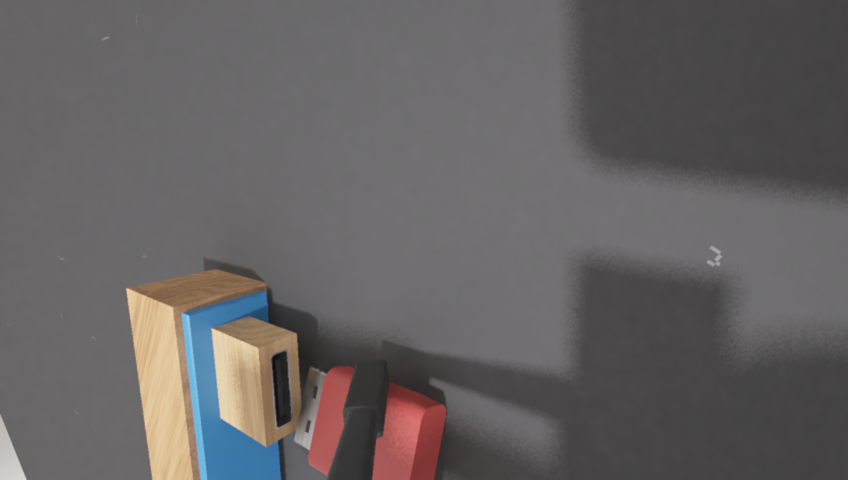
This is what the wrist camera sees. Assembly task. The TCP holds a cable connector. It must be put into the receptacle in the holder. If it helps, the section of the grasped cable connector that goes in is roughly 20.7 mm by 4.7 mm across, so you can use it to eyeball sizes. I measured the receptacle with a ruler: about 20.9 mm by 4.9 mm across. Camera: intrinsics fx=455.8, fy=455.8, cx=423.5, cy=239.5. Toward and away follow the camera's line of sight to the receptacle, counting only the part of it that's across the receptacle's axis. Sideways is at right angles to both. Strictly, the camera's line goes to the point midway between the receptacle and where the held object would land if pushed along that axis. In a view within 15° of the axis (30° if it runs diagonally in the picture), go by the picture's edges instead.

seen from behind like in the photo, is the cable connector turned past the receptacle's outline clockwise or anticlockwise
clockwise
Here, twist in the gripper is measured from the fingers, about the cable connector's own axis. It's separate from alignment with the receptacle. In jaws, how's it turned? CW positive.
+24°
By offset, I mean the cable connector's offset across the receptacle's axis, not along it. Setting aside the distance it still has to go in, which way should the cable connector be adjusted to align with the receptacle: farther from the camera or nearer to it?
Nearer
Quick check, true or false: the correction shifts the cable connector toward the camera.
True
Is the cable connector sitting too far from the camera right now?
Yes
